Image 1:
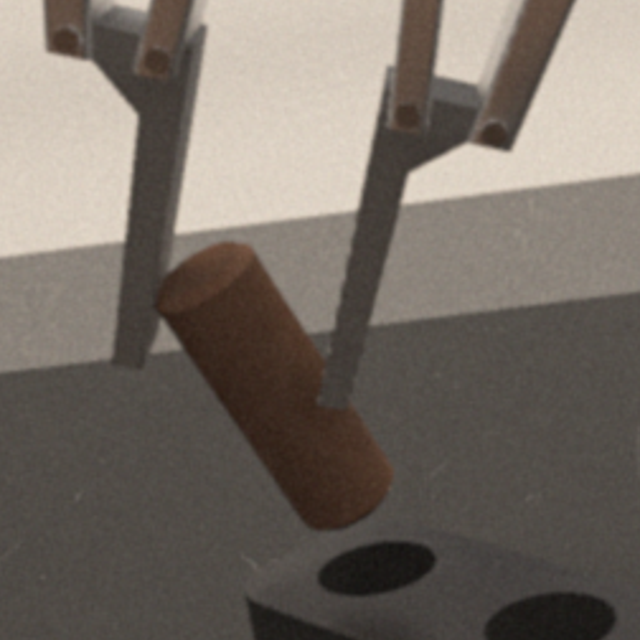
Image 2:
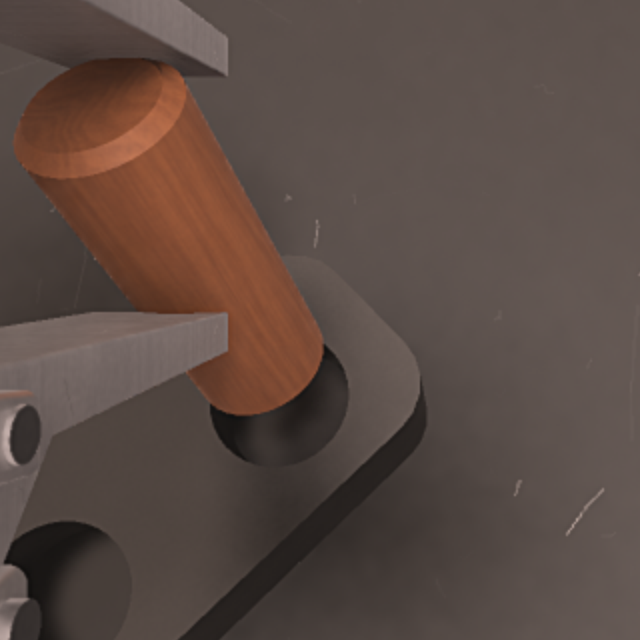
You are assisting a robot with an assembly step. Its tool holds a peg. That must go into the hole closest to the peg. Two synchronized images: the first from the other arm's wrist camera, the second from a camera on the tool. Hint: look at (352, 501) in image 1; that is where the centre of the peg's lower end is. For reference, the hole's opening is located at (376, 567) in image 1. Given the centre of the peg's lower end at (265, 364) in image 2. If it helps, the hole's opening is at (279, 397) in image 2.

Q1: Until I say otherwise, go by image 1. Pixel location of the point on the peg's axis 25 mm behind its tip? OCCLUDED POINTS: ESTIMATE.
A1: (290, 407)
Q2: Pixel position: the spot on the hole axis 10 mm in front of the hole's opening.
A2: (368, 523)
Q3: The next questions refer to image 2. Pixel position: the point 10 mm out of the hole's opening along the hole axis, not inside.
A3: (269, 386)
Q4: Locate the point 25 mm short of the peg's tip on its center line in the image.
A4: (205, 274)
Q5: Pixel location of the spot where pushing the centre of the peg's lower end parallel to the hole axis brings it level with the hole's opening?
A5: (281, 384)
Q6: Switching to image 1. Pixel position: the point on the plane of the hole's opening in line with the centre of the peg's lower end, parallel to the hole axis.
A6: (364, 569)
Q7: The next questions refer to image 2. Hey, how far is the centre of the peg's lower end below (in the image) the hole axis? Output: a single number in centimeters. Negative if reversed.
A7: -0.2
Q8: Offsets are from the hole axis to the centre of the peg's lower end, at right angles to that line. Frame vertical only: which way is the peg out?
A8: Toward the top
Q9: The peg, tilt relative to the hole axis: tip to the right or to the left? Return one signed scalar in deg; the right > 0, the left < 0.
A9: 11
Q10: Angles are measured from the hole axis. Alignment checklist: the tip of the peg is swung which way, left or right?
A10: right
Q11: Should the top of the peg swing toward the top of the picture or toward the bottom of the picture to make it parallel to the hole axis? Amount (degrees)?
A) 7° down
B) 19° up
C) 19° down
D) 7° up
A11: C
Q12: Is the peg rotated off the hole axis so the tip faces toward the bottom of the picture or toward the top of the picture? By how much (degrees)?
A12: 19° down
